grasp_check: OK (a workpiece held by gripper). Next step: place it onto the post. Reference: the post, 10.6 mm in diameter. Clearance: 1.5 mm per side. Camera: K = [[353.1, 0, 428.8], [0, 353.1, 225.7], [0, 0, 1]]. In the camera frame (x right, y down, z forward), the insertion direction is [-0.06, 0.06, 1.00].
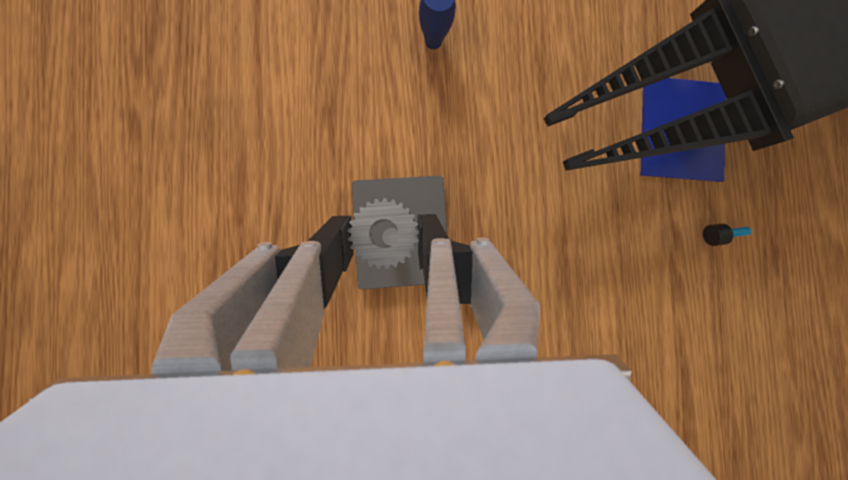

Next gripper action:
Shift the workpiece 1 mm right. Then guide it straight on.
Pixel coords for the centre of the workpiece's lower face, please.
[385, 234]
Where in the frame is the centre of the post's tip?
[391, 236]
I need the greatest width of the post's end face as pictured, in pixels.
18 px
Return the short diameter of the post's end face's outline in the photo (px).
18 px
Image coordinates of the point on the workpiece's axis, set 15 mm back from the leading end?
[384, 233]
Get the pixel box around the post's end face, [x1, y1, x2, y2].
[382, 228, 400, 245]
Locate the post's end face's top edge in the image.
[391, 228]
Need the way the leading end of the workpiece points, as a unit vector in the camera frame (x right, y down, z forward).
[-0.06, 0.06, 1.00]
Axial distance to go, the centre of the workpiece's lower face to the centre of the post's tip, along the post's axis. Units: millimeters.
Can't tell exactly when looking along the axis: probably 23 to 46 mm. A side view would help.
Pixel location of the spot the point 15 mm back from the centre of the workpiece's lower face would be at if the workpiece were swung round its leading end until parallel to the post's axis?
[384, 233]
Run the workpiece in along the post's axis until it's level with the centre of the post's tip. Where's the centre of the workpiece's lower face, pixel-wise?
[389, 236]
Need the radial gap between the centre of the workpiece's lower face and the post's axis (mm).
1 mm
